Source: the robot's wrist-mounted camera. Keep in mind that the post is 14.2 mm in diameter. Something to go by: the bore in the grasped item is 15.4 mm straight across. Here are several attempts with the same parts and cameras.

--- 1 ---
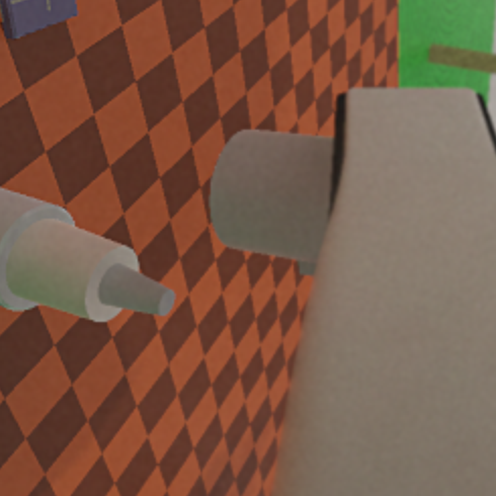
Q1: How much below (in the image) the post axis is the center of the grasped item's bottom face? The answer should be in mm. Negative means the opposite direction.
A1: -20.4
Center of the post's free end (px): [166, 302]
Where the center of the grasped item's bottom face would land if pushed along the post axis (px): [198, 176]
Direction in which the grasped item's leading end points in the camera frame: [-0.92, -0.08, 0.39]

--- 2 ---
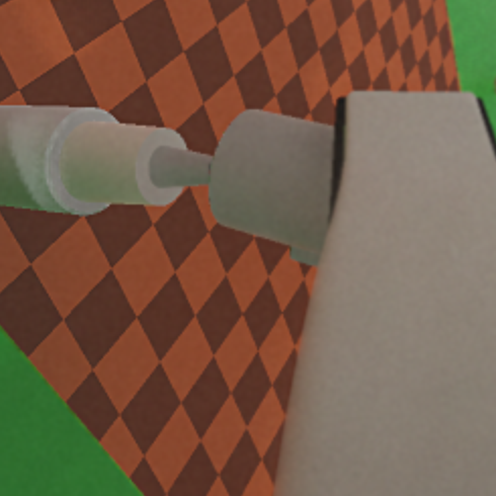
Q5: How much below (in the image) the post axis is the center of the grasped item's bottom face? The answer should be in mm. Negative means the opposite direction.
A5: -0.8
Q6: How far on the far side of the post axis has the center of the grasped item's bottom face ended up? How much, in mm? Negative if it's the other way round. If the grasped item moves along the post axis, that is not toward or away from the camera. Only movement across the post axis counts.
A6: 1.5
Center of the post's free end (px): [216, 170]
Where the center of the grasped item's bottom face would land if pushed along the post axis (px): [222, 166]
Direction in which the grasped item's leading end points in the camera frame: [-0.91, -0.20, 0.36]

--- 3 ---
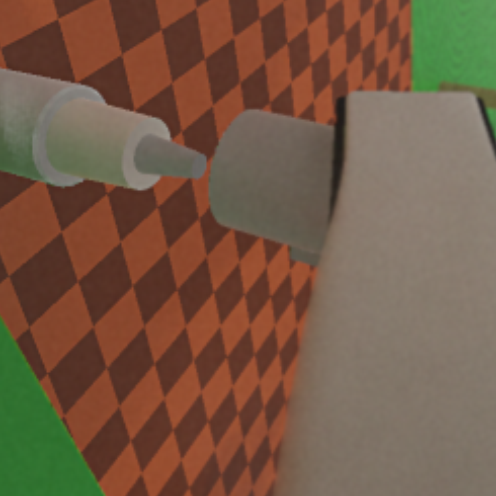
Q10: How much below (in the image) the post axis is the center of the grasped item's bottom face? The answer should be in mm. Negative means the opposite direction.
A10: -1.4
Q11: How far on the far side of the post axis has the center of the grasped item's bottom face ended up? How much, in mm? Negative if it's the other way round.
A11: -4.2
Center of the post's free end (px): [199, 166]
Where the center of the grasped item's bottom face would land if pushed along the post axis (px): [187, 154]
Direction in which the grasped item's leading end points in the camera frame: [-0.91, -0.20, 0.36]

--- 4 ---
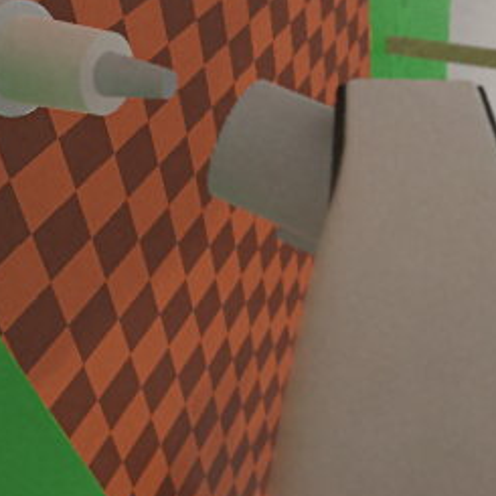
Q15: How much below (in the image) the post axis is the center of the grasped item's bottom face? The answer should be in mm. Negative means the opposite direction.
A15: 5.9
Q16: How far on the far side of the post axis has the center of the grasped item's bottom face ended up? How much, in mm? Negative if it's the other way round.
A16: 4.4
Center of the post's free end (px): [169, 84]
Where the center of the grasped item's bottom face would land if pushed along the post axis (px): [177, 125]
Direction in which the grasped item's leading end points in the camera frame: [-0.91, -0.38, 0.15]

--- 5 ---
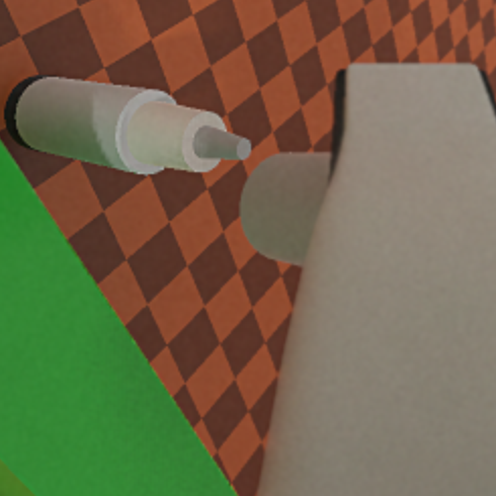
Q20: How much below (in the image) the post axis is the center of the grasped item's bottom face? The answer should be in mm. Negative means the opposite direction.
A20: 8.8
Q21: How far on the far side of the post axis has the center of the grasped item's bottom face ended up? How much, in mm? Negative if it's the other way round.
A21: -6.9
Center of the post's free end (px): [243, 149]
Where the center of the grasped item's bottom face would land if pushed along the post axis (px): [210, 188]
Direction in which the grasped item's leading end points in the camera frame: [-0.62, 0.02, 0.78]
